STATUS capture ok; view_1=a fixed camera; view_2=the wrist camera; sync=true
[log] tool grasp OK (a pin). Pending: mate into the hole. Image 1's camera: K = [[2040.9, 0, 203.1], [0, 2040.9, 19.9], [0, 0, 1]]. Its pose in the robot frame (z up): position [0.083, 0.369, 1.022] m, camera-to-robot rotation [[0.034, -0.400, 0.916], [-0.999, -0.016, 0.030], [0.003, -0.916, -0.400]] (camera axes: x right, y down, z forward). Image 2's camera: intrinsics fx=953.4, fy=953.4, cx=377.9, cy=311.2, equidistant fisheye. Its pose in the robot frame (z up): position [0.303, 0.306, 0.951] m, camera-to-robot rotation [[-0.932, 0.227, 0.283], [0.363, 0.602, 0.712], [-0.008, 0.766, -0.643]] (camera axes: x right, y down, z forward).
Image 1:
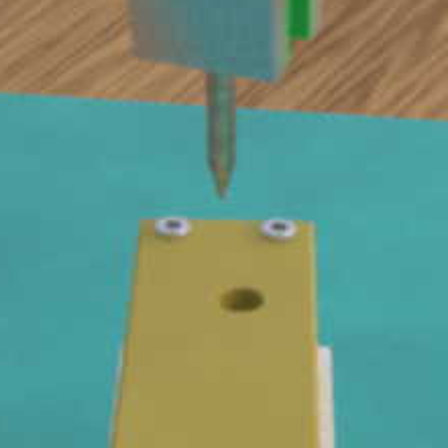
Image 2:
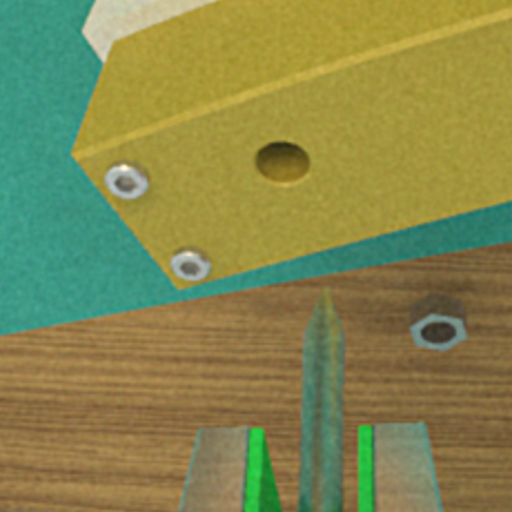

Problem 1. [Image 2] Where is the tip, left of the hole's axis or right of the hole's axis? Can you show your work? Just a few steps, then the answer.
Tip at (325, 289), hole at (282, 164)
Gap along the axis ≈ 19.7 mm
Pushed straight in, it lands at (332, 167)
Its miss has a component of 50.3 px right
Scale that way ≈ 8.26 px/mm
Offset = 50.3 / 8.26 = 6.1 mm
Answer: right
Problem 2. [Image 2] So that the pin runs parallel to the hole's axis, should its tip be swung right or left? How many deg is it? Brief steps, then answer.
Tip at (325, 289)
20 mm back along its center line: (321, 449)
If it were straight, that would be at (316, 449)
The difference has a component of 5.4 px right
At about 10.64 px/mm, that's 5.4 / 10.64 = 0.5 mm
Its rear end leans asin(0.5 / 20) = 1° that way, so its tip points left
Answer: 1° right
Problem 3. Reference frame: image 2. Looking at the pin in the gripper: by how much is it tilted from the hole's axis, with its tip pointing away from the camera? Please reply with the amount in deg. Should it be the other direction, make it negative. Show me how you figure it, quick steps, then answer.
Tip at (325, 289)
20 mm back along its center line: (321, 449)
If it were straight, that would be at (316, 449)
The difference has a component of 0.5 px towards the camera
At about 5.58 px/mm, that's 0.5 / 5.58 = 0.1 mm
Its rear end leans asin(0.1 / 20) = 0° that way
Answer: 0
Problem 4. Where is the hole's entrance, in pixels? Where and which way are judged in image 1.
(239, 298)
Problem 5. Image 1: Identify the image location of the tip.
(221, 198)
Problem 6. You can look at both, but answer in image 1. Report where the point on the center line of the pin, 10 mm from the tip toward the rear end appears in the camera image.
(221, 135)
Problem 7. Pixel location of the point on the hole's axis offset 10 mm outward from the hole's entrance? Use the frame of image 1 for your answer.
(240, 239)
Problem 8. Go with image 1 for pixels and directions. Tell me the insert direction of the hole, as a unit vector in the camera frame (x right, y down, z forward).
[0.00, 0.92, 0.40]
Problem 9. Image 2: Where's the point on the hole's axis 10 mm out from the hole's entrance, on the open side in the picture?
(275, 222)
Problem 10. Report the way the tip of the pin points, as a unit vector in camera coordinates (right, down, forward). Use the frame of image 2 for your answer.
[-0.02, -0.76, 0.64]
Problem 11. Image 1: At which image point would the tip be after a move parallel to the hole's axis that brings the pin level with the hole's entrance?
(220, 318)
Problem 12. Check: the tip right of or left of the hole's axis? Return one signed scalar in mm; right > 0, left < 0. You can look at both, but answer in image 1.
-2.7
